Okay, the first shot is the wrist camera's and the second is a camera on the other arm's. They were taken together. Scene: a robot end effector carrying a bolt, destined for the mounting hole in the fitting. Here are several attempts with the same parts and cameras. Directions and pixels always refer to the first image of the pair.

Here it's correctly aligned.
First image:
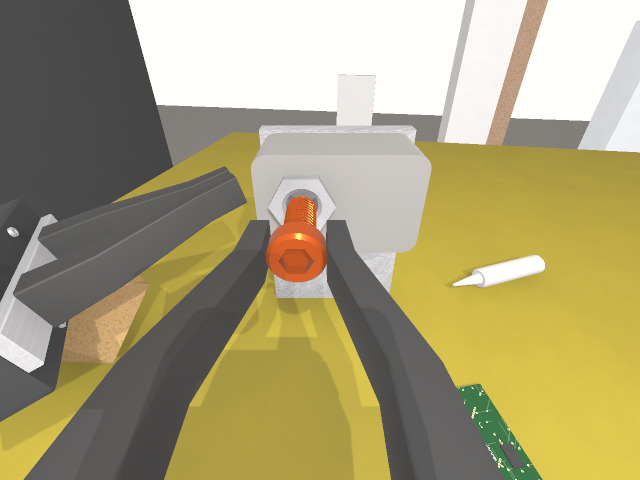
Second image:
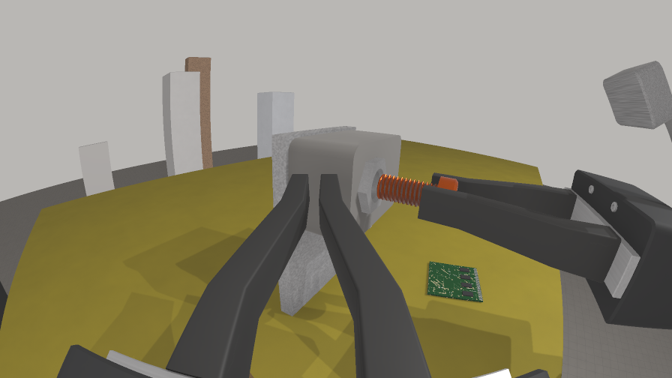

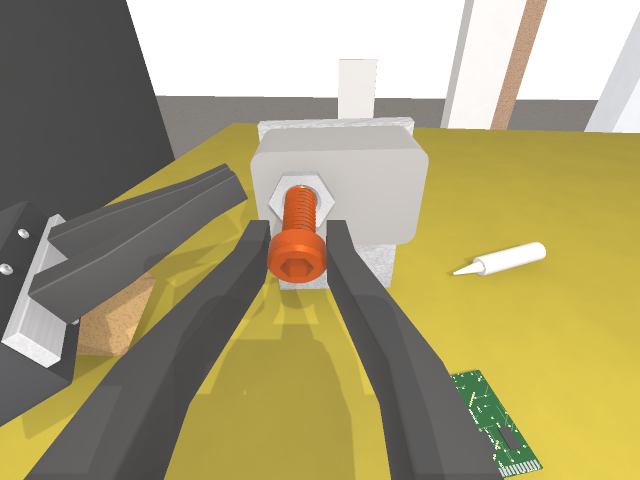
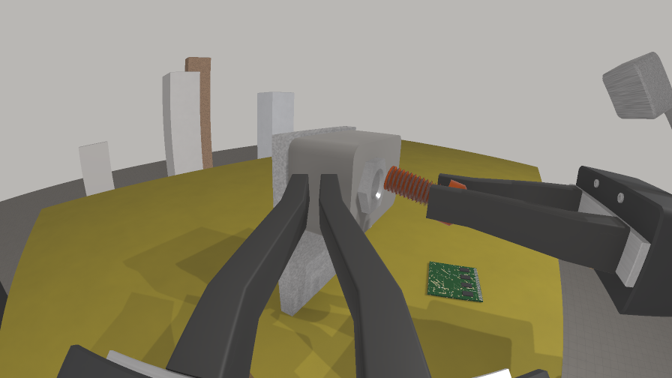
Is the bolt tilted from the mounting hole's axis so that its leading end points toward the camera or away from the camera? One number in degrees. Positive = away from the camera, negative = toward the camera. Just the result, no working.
-11
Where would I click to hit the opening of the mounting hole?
(301, 202)
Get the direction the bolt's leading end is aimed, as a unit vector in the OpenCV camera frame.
[-0.01, -0.73, 0.68]

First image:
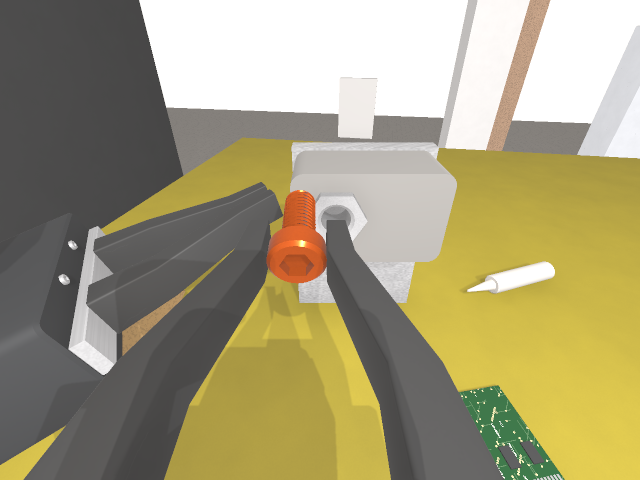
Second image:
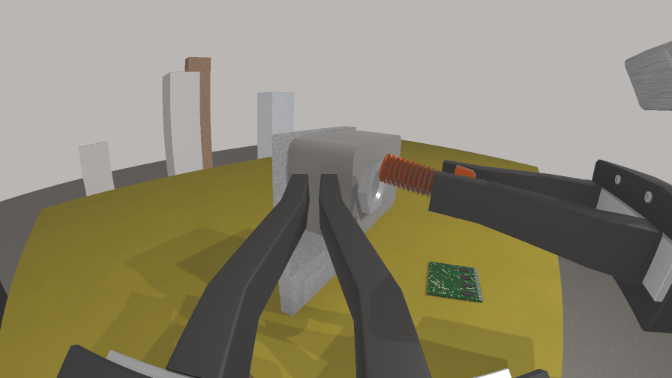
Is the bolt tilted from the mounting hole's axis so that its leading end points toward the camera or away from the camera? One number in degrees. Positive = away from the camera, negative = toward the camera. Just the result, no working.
-8
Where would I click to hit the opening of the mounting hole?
(336, 221)
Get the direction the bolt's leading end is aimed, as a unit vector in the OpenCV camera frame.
[-0.02, -0.66, 0.75]
